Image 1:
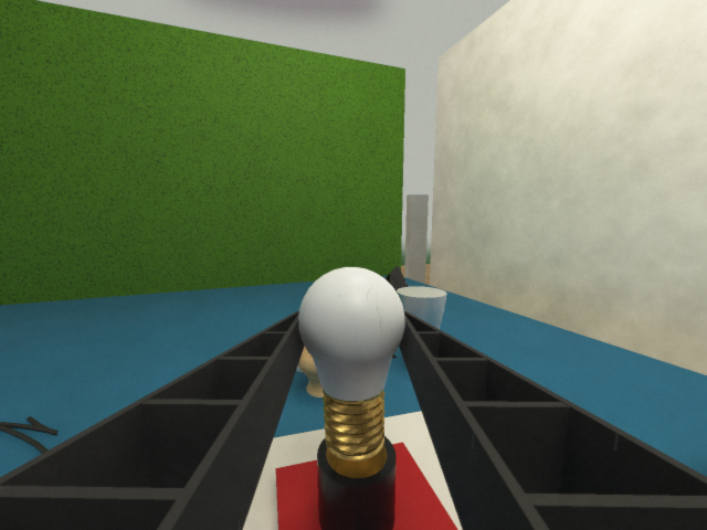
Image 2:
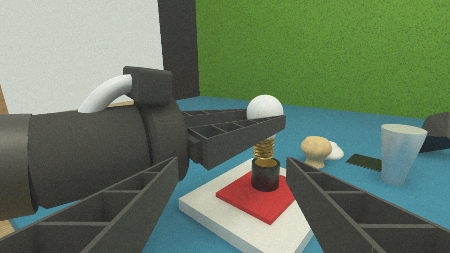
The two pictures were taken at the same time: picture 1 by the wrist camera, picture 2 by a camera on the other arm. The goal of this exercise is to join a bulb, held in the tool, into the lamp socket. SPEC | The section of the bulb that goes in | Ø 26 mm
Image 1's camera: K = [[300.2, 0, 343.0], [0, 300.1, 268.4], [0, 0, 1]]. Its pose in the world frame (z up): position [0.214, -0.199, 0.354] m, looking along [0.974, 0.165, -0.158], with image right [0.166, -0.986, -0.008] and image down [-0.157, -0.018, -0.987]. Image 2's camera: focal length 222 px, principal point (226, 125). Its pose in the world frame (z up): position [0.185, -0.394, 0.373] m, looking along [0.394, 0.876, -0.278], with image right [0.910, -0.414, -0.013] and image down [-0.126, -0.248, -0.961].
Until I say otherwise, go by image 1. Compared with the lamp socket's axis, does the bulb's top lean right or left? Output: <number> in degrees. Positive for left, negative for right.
1
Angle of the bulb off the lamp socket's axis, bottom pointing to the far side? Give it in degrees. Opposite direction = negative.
-1
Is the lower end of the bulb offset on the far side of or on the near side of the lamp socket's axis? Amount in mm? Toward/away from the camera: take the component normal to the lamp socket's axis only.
4 mm to the near side
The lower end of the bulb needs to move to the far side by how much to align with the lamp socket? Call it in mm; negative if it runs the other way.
4
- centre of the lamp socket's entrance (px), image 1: (356, 452)
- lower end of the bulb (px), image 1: (354, 439)
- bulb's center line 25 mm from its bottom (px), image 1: (353, 385)
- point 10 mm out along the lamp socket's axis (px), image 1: (356, 432)
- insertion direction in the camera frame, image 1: [0.01, 0.99, 0.16]
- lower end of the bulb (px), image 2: (263, 155)
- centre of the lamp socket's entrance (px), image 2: (265, 162)
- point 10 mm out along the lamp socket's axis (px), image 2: (266, 154)
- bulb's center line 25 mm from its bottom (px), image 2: (263, 136)
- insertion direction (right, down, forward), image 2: [0.01, 0.96, 0.28]
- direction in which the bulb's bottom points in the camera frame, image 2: [0.01, 0.97, 0.25]
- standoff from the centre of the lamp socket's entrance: 9 mm
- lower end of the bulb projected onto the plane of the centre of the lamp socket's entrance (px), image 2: (263, 162)
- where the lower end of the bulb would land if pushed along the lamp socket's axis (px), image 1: (354, 459)
